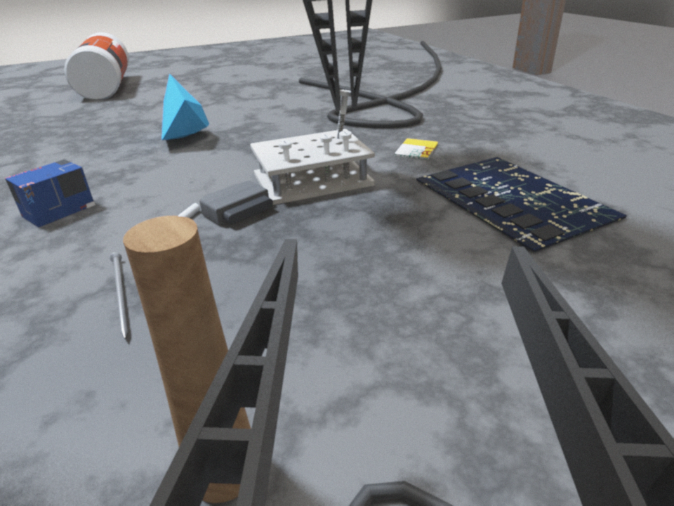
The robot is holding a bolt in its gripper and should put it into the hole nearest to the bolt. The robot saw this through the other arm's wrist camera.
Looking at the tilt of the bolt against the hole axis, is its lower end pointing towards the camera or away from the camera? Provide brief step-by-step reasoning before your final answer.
If it were straight, the bolt would be seen about 70° from end-on
It's seen about 81° from end-on
Its upper end leans 81 - 70 = 11° away from the camera, so its lower end points towards the camera
Answer: towards
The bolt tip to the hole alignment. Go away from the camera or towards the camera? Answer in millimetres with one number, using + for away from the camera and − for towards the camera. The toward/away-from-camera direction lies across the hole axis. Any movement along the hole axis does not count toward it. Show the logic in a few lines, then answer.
Lower end at (339, 138), hole at (338, 143)
Gap along the axis ≈ 2.2 mm
Pushed straight in, it lands at (339, 142)
Its miss has a component of 1.5 px away from the camera
Scale that way ≈ 0.54 px/mm
Offset = 1.5 / 0.54 = 2.8 mm
Answer: -2.8
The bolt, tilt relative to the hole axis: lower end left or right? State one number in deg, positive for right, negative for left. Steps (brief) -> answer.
Lower end at (339, 138)
20 mm back along its center line: (343, 107)
If it were straight, that would be at (338, 108)
The difference has a component of 5.5 px right
At about 1.59 px/mm, that's 5.5 / 1.59 = 3.5 mm
Its upper end leans asin(3.5 / 20) = 10° that way, so its lower end points left
Answer: -10
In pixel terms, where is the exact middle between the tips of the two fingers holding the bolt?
(346, 103)
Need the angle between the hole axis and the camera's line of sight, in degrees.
70
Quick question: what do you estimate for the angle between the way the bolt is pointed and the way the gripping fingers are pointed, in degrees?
34
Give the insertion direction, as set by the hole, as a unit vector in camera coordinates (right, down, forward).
[0.03, 0.84, 0.54]
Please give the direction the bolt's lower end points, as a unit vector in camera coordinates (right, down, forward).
[-0.14, 0.91, 0.38]
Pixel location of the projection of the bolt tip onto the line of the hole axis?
(338, 140)
